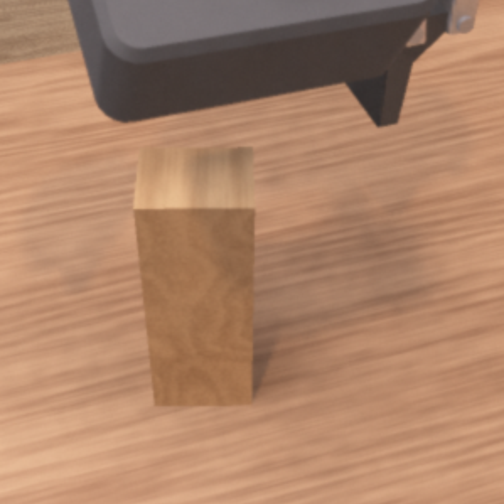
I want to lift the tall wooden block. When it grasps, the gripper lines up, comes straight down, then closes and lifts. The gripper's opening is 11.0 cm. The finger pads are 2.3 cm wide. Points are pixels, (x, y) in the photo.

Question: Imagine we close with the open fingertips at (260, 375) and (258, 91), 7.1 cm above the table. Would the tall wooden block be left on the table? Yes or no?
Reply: No
